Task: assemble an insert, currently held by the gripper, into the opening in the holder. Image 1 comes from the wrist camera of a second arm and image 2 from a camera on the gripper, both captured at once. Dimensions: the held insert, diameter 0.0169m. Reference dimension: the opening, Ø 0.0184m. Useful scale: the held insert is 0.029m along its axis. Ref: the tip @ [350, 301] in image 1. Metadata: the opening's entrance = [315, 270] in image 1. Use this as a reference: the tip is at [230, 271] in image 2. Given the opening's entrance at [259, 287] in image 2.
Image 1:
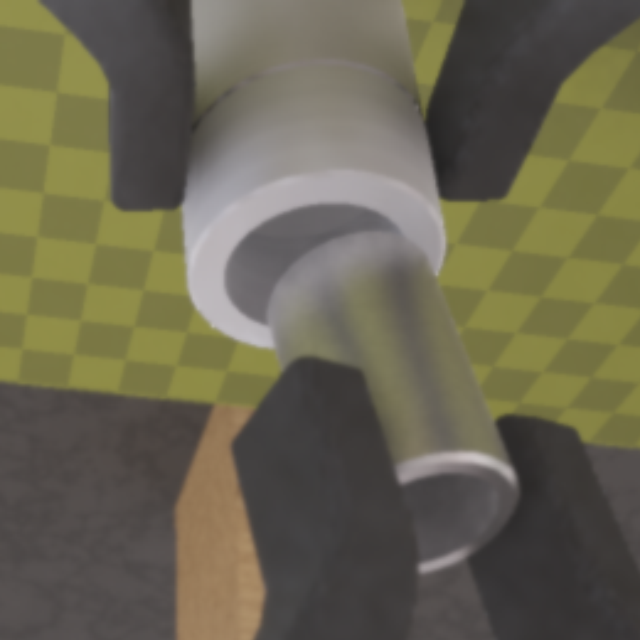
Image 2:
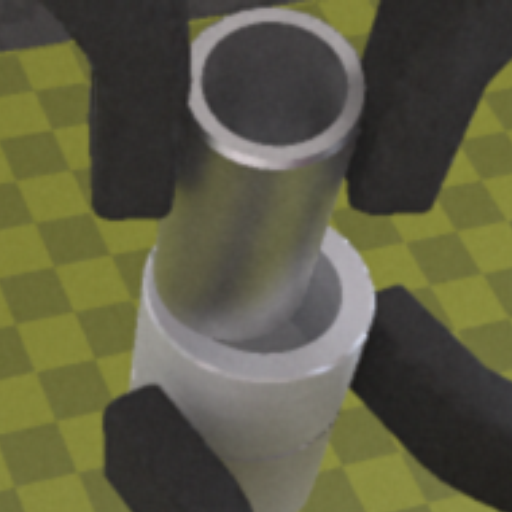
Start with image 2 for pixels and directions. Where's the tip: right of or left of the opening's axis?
Left
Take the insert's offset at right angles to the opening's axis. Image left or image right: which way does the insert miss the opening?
Image left
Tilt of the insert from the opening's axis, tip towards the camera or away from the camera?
Away
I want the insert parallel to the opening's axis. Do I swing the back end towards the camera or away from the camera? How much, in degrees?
Away, 10°
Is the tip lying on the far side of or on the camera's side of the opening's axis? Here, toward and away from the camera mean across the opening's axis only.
Camera's side
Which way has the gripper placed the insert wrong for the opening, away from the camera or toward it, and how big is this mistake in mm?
Toward the camera, 1 mm.
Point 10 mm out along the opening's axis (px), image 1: [325, 351]
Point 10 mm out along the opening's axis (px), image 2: [275, 219]
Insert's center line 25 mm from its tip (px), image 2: [268, 111]
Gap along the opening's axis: 3 mm
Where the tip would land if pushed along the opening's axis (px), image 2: [226, 289]
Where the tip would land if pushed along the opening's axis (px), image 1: [347, 278]
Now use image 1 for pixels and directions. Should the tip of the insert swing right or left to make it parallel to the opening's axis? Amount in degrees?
Right, 7°
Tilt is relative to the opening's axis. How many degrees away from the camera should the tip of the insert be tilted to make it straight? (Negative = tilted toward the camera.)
-6°
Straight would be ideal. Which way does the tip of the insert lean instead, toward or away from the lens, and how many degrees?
Away from the lens, 6°
